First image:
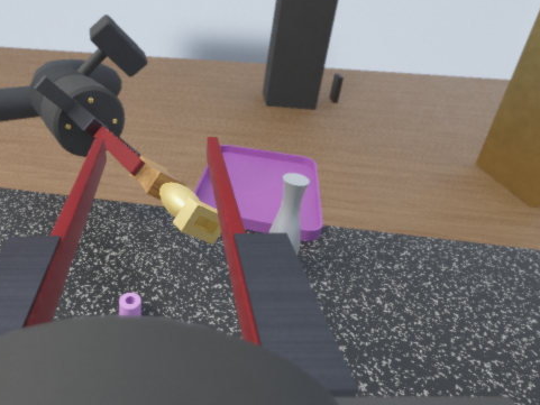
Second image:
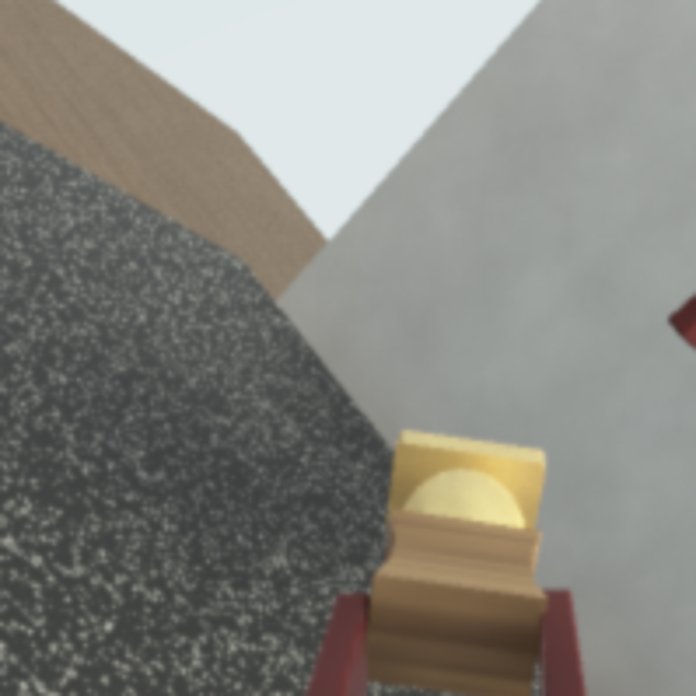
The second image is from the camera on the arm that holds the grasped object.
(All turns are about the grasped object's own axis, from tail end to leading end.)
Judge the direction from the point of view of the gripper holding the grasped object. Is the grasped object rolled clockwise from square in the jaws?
yes

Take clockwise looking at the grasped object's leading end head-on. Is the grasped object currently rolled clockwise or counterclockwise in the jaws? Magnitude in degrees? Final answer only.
counterclockwise, 10°
